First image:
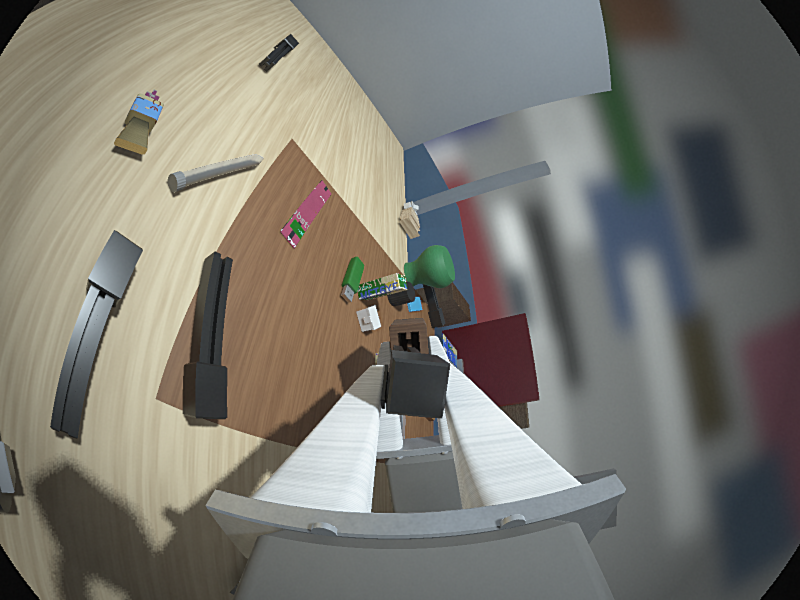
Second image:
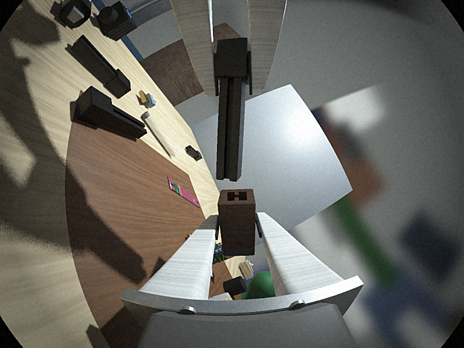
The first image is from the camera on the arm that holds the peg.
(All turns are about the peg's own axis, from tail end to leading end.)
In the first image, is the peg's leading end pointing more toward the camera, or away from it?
Away
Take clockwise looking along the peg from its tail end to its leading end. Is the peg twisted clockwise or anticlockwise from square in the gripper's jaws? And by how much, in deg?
9 degrees clockwise
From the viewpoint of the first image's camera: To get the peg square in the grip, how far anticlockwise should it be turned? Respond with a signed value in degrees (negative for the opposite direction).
9
